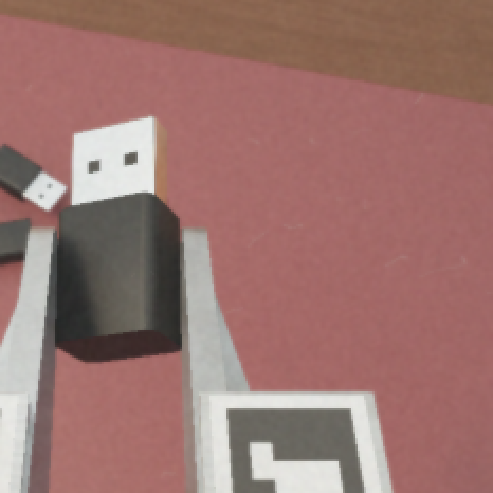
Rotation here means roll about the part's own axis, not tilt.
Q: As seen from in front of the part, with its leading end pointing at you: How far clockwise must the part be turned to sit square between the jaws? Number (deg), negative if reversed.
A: -25
